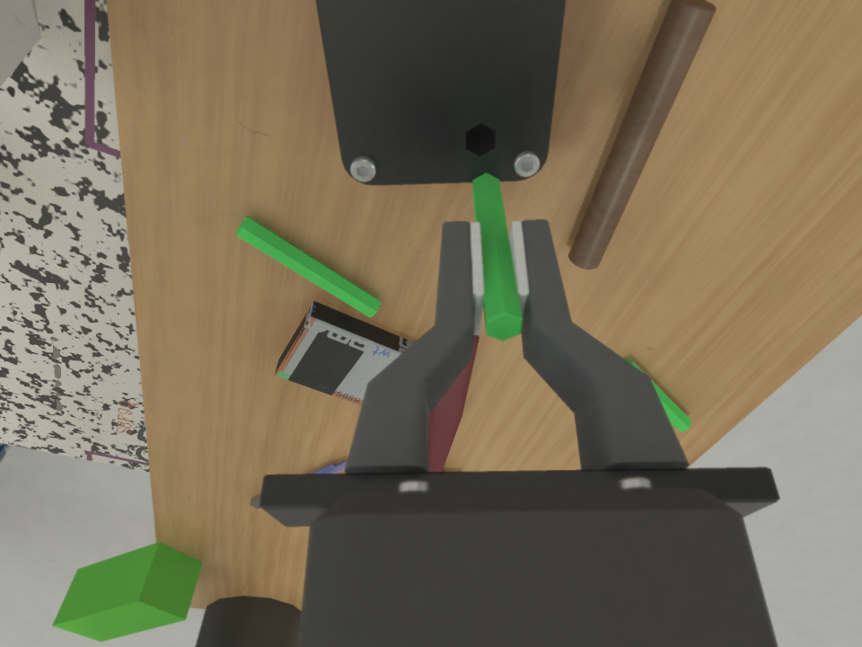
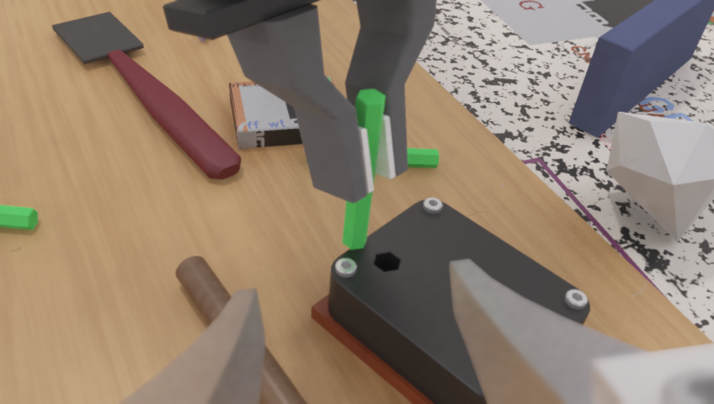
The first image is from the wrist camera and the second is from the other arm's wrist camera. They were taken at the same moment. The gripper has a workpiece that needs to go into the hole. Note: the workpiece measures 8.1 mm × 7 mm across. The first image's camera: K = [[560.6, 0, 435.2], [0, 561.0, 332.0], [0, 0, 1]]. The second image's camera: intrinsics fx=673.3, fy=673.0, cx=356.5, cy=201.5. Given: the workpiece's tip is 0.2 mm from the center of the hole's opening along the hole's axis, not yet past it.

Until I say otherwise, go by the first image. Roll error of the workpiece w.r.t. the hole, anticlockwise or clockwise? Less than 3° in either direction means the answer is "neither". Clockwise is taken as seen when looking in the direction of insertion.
neither
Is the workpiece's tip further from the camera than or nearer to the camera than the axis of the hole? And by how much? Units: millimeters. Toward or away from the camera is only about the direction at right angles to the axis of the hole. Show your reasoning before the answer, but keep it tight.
The first image: tip at [485, 185], hole at [480, 141]
The second image: tip at [354, 241], hole at [387, 261]
Let g be the gap along the axis, d the offset away from the first image's camera, and s the offset to the right in the first image
s ≈ -0.2 mm
In the first image it looks 11.5 mm out along the axis: 0.44 g + 0.9 d = 11.5
In the second image it looks 4.3 mm out along the axis: 0.69 g + 0.32 d - 0.65 s = 4.3
Solving: g = 0.2 mm, d = 12.7 mm
So: 12.7 mm further
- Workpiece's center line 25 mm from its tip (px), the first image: [492, 240]
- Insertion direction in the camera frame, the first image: [0.00, -0.70, 0.71]
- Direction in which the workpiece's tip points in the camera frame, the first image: [0.00, -0.70, 0.71]
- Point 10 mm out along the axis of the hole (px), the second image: [390, 238]
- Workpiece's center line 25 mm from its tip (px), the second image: [361, 182]
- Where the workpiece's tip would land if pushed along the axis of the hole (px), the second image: [354, 242]
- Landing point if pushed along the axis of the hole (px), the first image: [485, 185]
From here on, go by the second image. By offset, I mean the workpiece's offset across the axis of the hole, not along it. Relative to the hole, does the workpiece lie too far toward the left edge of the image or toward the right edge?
It lies too far toward the left edge.
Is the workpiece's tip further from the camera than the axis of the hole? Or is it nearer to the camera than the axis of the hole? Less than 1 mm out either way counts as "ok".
Further
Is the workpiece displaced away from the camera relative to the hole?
Yes
